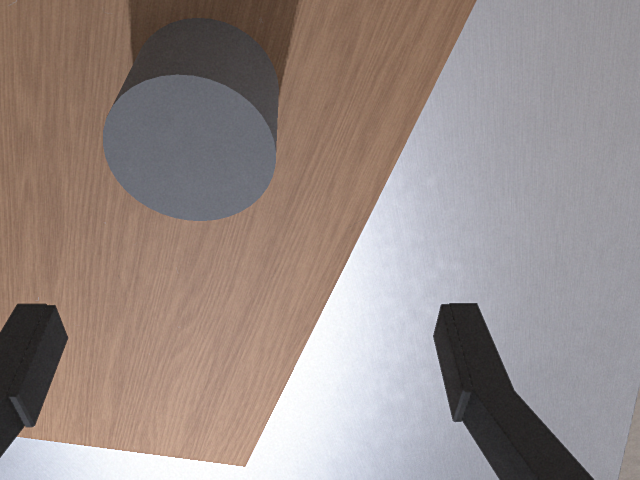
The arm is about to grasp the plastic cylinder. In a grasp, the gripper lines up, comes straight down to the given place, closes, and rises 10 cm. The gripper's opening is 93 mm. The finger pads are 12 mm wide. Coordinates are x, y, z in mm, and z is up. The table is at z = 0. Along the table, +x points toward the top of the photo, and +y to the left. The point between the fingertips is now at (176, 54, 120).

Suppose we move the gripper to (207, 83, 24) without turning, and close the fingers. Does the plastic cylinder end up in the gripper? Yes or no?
No

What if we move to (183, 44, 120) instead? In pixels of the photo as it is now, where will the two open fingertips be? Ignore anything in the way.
(100, 301) and (483, 300)

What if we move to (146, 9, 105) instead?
(259, 344) and (561, 343)
